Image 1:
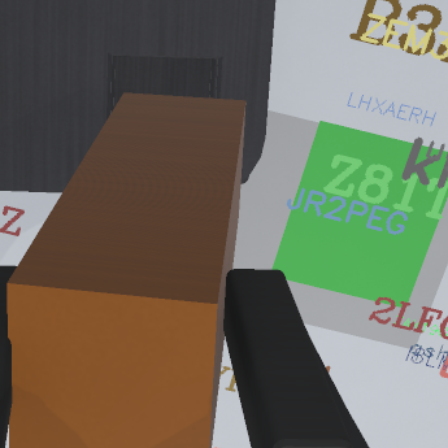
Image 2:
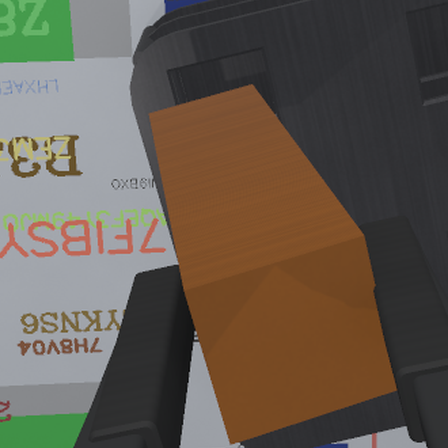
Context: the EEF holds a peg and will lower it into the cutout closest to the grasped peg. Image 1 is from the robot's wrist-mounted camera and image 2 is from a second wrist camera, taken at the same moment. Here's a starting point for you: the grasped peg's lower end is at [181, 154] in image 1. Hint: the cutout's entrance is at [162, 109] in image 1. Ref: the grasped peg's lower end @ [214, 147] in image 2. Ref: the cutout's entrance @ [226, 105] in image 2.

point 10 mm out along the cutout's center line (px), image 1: [163, 121]
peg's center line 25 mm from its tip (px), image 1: [168, 197]
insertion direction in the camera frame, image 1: [0.05, -0.29, 0.95]
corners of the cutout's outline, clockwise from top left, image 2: [170, 72], [261, 50], [282, 136], [193, 158]
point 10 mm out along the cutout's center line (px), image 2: [227, 115]
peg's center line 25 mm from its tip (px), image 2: [229, 184]
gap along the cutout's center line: 32.8 mm
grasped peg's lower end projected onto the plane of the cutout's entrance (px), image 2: [214, 108]
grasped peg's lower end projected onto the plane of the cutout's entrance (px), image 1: [178, 109]
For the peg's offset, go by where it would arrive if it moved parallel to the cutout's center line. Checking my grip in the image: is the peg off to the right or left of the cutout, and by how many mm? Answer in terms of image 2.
Left, 3.6 mm
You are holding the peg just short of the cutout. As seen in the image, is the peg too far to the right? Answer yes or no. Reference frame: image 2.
No
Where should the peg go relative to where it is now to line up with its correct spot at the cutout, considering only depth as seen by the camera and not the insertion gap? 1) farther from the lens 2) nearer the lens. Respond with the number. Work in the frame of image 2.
2
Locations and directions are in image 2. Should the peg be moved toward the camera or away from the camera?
toward the camera
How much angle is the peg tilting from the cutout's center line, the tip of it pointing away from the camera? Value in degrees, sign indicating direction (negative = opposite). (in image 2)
1
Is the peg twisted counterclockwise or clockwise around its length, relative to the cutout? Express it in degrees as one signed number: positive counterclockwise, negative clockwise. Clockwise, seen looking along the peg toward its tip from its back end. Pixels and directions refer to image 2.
0
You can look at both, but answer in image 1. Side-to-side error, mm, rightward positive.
3.6 mm
